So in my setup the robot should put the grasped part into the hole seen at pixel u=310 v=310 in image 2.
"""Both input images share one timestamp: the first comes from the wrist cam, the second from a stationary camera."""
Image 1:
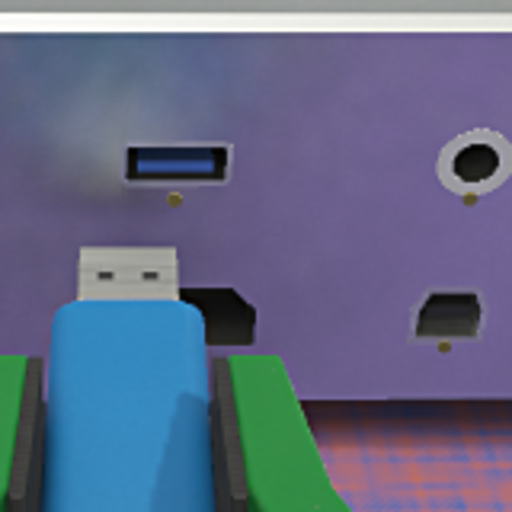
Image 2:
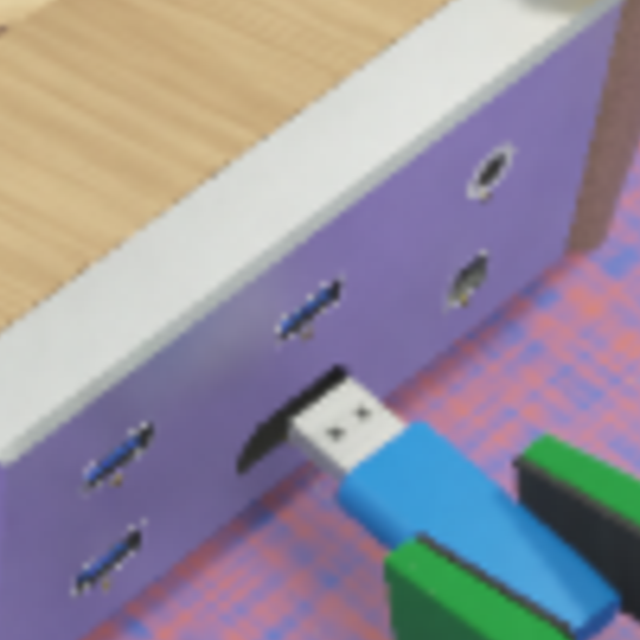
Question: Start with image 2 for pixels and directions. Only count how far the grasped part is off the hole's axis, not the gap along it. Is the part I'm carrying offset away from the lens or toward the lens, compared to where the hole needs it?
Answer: It's offset away from the lens.

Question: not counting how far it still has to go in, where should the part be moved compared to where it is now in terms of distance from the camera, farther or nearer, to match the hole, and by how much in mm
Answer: nearer, 4.1 mm

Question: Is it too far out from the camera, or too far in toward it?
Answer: Too far out from the camera, 4.1 mm.

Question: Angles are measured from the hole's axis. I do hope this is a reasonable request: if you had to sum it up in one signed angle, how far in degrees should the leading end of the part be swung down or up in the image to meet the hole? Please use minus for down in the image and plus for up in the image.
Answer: -2°

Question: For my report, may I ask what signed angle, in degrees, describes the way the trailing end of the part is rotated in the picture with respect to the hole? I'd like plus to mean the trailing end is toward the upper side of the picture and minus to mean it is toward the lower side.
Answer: -2°

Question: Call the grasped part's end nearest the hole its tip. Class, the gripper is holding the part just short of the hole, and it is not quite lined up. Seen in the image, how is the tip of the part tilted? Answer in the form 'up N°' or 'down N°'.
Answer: up 2°

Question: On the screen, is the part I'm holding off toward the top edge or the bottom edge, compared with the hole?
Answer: bottom
